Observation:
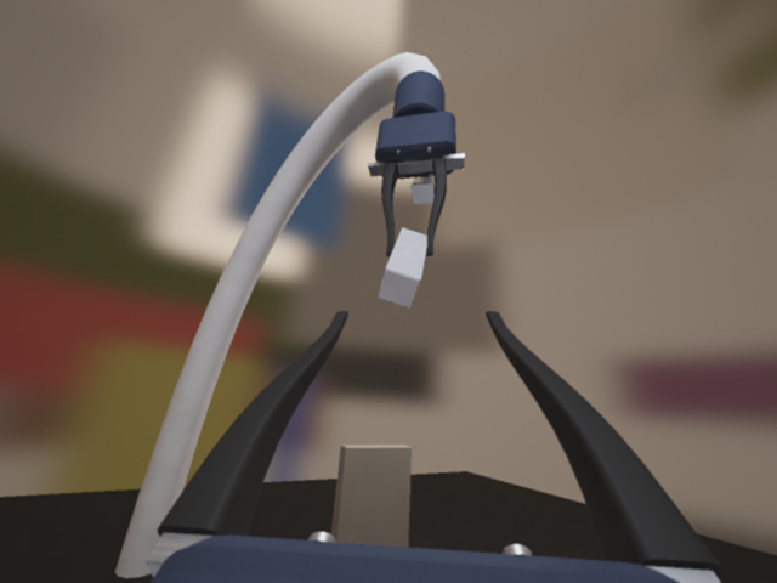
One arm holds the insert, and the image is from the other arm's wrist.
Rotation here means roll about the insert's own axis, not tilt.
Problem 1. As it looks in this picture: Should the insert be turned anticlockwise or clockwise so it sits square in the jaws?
Anticlockwise
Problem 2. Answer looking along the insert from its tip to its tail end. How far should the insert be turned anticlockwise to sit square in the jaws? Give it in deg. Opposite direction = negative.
+22
